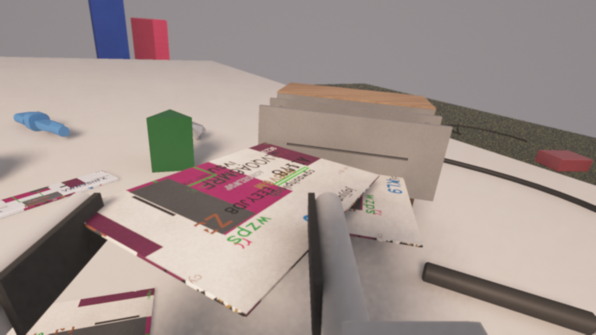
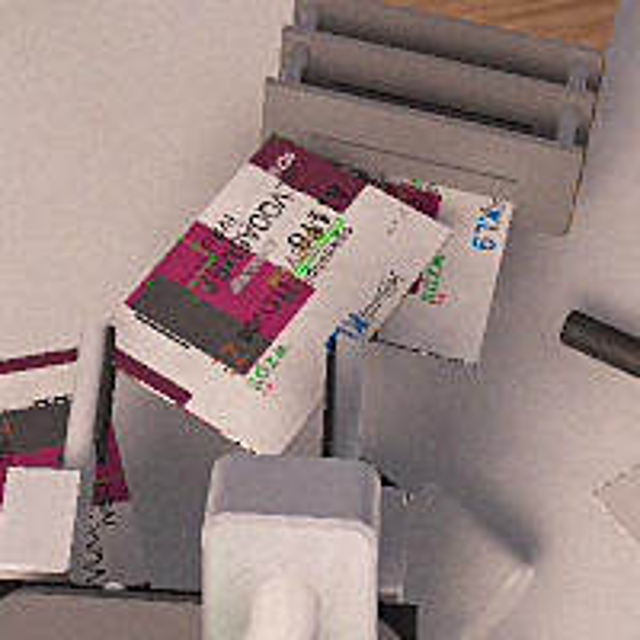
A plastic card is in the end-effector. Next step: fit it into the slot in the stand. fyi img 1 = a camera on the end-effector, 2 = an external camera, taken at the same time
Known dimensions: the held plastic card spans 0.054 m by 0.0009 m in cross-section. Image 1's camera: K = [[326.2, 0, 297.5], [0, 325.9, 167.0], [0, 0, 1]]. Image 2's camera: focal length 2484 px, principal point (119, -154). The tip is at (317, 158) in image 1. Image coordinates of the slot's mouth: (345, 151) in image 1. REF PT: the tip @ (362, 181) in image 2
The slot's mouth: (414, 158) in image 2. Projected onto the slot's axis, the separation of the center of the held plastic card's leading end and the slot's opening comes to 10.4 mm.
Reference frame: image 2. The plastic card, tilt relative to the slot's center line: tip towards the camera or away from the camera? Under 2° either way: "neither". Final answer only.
neither
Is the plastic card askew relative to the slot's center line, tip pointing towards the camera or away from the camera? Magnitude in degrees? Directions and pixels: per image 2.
Away, 1°
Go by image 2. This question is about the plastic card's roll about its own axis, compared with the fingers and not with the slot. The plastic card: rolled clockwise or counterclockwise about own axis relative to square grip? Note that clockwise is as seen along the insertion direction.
Clockwise
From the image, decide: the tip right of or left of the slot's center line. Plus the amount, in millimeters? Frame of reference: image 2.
Left, 11.3 mm
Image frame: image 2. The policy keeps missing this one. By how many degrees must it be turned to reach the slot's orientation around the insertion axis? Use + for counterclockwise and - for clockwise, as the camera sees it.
2°
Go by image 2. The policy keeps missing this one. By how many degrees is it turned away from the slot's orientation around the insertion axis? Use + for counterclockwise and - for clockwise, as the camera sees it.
-2°
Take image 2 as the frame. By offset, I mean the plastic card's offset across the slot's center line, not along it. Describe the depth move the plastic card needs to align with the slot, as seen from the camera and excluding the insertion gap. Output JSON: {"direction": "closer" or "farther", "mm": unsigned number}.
{"direction": "closer", "mm": 2.1}
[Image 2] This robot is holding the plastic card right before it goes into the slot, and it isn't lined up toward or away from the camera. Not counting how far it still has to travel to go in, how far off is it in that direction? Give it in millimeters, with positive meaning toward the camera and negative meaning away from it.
-2.1 mm
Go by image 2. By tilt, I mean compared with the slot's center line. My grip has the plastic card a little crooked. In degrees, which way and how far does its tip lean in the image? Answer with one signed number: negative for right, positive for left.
-19°
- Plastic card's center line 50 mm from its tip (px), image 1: (246, 197)
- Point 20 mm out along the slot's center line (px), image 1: (343, 168)
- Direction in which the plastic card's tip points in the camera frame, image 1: [0.48, -0.26, 0.84]
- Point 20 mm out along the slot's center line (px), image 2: (398, 217)
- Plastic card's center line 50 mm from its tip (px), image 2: (258, 306)
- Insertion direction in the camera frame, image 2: [0.28, -0.67, 0.69]
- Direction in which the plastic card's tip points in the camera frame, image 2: [0.57, -0.53, 0.62]
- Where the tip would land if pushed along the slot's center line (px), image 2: (371, 150)
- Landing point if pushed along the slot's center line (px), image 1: (320, 150)
